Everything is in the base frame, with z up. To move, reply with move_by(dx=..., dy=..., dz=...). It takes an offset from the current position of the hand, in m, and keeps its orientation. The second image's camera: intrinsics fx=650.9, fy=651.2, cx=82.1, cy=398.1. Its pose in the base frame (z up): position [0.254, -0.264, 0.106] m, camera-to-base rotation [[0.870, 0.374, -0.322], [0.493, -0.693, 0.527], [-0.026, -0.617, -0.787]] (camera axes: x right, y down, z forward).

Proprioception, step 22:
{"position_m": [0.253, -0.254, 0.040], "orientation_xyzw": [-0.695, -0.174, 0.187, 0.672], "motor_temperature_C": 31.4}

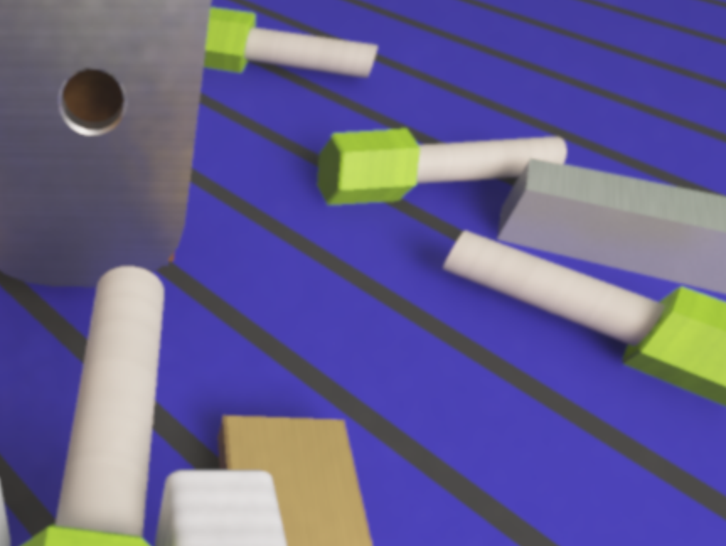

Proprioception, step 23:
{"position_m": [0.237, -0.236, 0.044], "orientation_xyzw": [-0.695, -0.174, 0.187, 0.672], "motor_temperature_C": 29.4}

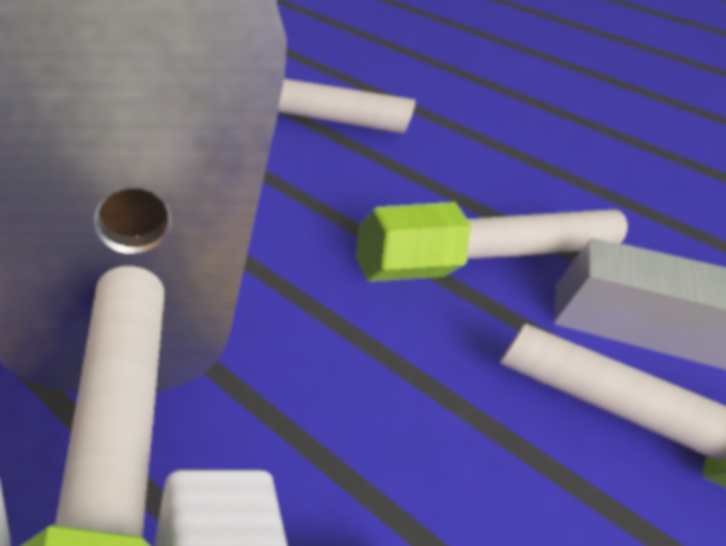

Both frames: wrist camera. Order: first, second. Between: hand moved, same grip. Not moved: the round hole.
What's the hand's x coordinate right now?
0.237
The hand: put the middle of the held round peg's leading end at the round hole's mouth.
move_by(dx=-0.004, dy=0.008, dz=0.004)
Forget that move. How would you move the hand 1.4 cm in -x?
move_by(dx=-0.014, dy=0.000, dz=0.000)
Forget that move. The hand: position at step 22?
[0.253, -0.254, 0.040]
